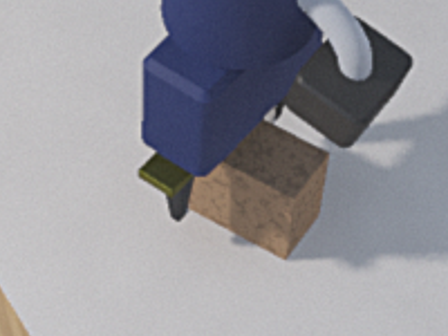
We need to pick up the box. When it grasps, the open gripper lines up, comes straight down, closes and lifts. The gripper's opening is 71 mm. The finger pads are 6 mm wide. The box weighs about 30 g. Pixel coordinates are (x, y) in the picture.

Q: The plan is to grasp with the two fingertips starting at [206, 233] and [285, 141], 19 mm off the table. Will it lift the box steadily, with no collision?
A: Yes
